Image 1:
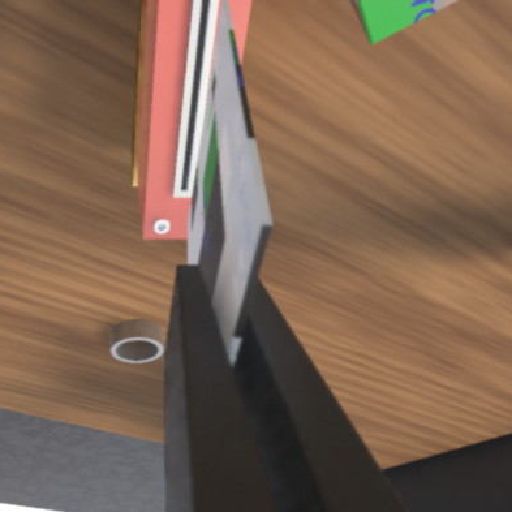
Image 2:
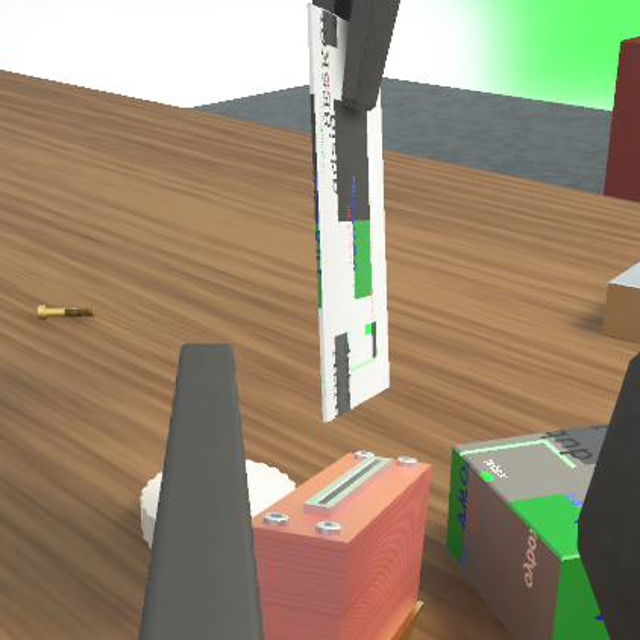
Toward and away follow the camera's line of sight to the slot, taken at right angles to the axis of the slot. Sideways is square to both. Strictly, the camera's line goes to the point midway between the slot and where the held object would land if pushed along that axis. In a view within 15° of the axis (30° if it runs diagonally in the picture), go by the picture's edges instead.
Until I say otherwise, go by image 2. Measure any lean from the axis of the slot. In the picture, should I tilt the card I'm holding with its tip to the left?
Yes
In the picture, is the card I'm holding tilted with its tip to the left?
No
